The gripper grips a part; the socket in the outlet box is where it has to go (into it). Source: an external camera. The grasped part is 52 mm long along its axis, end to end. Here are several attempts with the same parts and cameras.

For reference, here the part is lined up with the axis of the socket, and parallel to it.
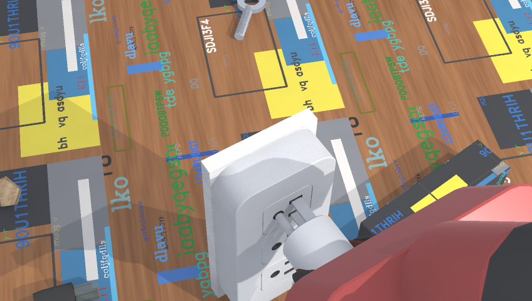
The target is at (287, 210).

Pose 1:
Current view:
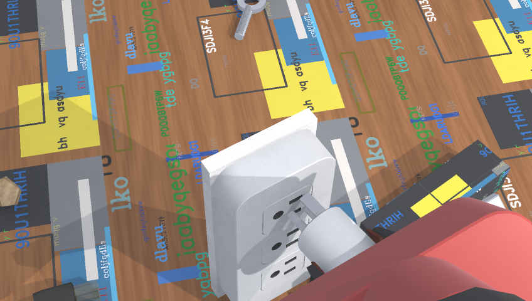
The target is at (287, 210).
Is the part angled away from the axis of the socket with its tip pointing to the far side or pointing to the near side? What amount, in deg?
far side, 1°
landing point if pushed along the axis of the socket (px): (296, 204)
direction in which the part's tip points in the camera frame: [-0.61, -0.62, 0.50]

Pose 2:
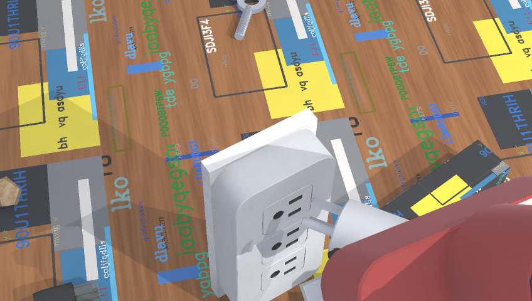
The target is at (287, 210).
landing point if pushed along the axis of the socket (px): (289, 192)
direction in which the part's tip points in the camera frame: [-0.91, -0.33, 0.26]
